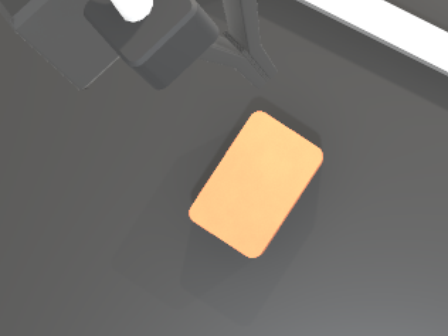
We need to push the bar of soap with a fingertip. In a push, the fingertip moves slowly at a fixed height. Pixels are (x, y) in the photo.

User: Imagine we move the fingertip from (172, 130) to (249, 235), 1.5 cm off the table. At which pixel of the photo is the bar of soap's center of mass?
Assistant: (257, 185)

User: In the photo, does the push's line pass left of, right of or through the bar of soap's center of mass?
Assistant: Left of it

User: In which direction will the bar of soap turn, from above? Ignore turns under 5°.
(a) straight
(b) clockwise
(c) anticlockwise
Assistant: c
